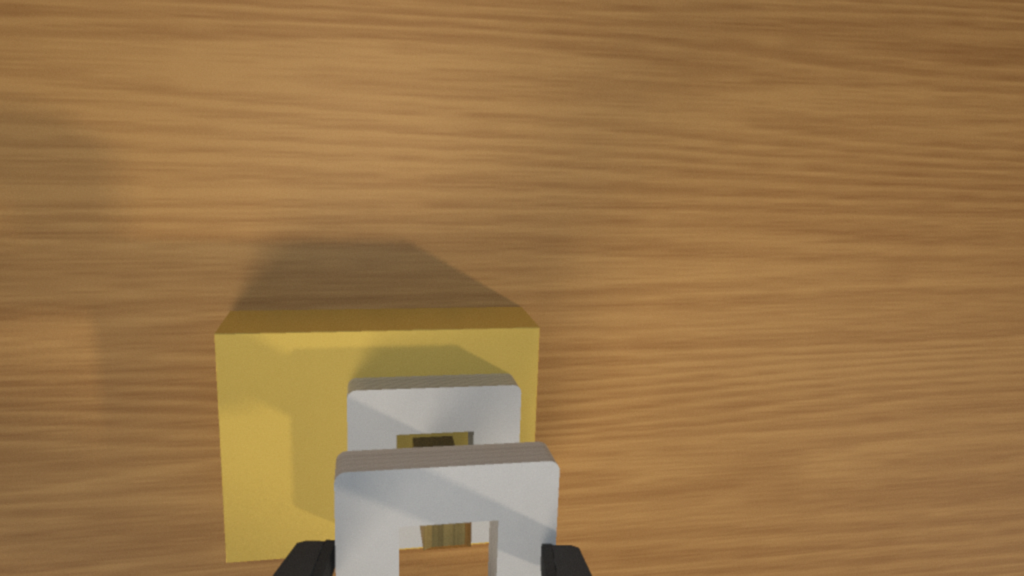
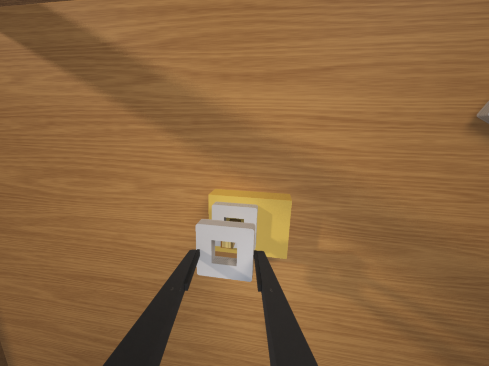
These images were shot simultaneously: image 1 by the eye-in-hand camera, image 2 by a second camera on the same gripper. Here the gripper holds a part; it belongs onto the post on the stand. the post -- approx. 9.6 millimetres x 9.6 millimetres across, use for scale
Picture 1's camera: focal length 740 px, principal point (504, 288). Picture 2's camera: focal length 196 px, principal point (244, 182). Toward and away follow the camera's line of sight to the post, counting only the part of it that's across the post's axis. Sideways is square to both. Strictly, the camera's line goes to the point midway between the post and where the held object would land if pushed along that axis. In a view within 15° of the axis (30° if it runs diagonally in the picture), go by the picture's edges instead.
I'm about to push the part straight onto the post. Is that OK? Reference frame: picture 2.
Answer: Yes. It's lined up and straight, so slide it straight on.

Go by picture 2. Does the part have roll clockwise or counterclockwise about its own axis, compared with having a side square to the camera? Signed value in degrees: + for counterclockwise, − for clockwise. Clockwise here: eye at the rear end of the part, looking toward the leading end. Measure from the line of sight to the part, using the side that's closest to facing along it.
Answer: 20.4
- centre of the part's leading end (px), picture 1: (443, 541)
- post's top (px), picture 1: (448, 530)
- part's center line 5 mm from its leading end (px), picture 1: (446, 556)
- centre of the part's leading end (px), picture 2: (227, 246)
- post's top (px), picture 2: (226, 243)
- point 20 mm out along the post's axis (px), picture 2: (219, 259)
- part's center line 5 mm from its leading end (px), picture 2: (225, 250)
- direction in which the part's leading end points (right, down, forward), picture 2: [0.14, -0.22, 0.97]
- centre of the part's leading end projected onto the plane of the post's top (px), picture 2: (228, 243)
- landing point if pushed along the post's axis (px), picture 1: (441, 532)
